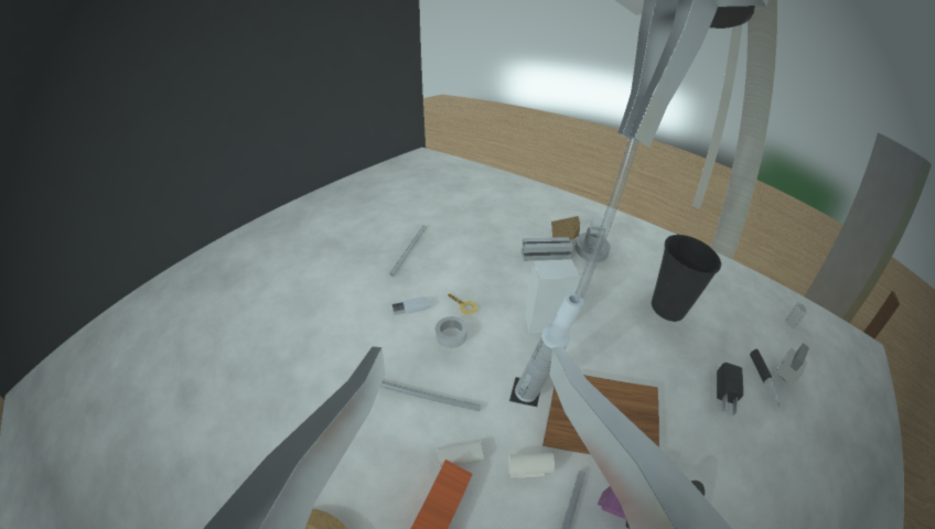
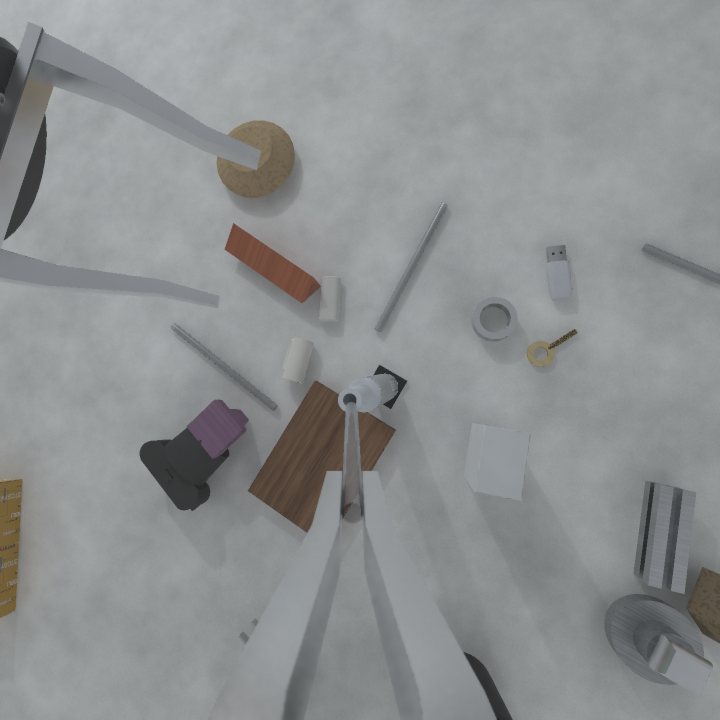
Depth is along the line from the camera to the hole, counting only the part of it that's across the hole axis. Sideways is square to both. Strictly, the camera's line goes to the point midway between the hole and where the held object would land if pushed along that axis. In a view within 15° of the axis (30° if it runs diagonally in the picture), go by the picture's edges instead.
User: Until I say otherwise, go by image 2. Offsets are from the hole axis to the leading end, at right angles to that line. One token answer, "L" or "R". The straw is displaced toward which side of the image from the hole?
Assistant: R
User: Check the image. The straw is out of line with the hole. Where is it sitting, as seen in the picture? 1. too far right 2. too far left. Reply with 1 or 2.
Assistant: 1
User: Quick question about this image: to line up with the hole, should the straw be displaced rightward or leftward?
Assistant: It should be displaced leftward.
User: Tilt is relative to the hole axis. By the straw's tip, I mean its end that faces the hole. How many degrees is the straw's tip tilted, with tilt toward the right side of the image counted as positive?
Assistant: -13°
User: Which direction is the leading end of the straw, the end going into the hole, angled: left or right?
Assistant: left
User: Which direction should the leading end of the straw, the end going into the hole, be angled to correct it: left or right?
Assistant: right
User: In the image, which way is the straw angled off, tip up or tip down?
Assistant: Tip up
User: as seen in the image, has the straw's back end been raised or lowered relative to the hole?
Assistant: it's been lowered.
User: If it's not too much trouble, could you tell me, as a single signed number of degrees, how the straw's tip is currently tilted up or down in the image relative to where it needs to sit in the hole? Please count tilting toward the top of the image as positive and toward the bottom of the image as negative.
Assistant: +8°
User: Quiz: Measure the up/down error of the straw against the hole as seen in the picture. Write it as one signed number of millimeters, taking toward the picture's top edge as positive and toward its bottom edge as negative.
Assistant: -3.4 mm
